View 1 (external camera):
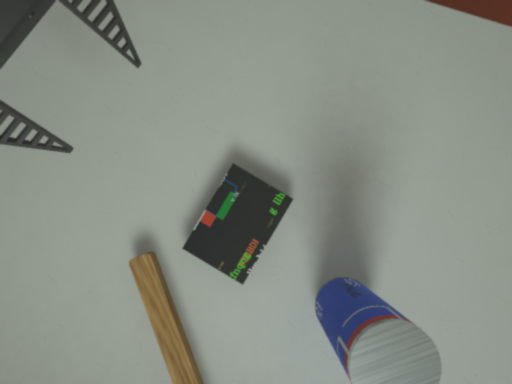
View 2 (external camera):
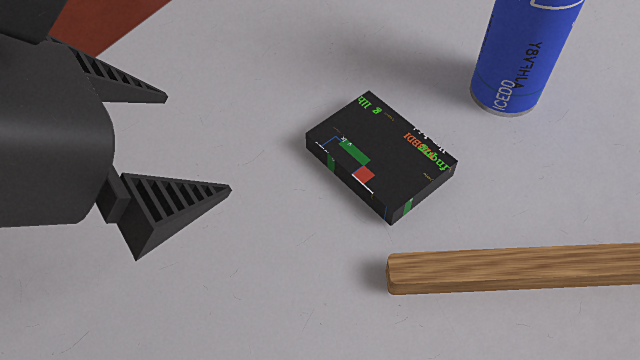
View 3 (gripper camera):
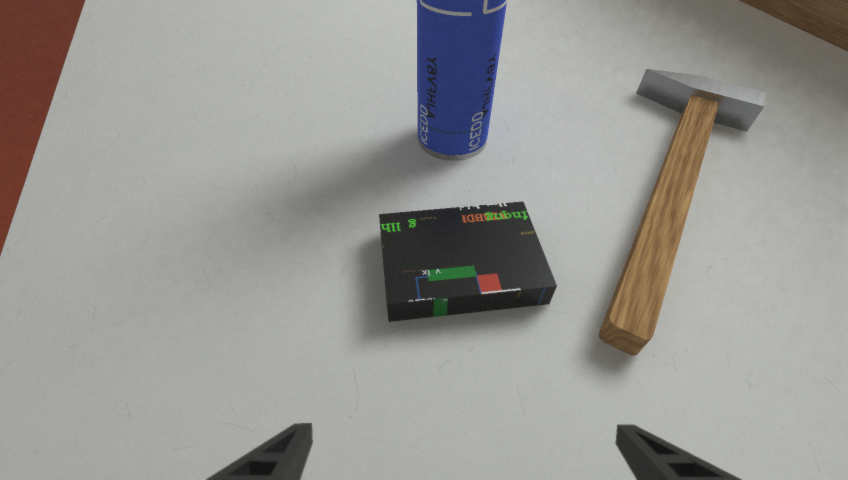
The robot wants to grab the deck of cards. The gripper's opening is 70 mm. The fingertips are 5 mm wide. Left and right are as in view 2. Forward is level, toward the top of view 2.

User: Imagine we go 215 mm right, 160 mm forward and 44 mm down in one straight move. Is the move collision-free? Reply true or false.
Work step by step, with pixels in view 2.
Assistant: Path of the gripper's tip: (194, 141) to (521, 7)
Height above the table: 96 mm to 52 mm
After 221 mm, a finger hits the can at (513, 51).
Answer: false
